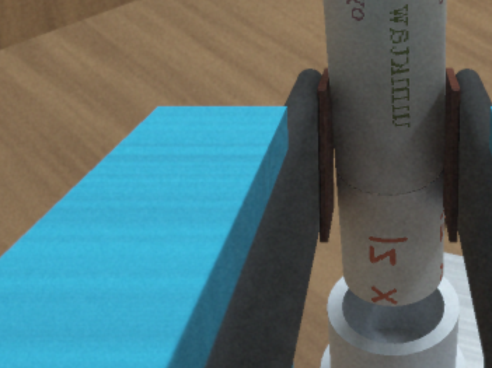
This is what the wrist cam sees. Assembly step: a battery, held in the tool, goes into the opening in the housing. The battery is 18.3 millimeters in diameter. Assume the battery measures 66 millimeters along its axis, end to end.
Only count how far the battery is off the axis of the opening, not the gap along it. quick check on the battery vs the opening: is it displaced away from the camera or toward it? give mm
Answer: away from the camera, 1 mm
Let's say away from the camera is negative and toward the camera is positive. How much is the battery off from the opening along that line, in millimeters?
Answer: -1 mm
